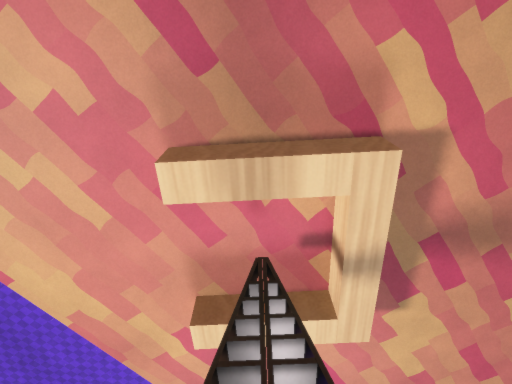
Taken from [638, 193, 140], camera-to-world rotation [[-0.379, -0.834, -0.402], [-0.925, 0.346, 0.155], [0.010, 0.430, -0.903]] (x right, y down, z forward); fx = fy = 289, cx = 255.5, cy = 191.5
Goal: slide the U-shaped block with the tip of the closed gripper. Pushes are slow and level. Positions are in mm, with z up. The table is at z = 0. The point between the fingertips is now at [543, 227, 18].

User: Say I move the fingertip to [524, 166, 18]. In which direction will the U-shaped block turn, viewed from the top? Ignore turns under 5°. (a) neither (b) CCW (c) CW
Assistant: a
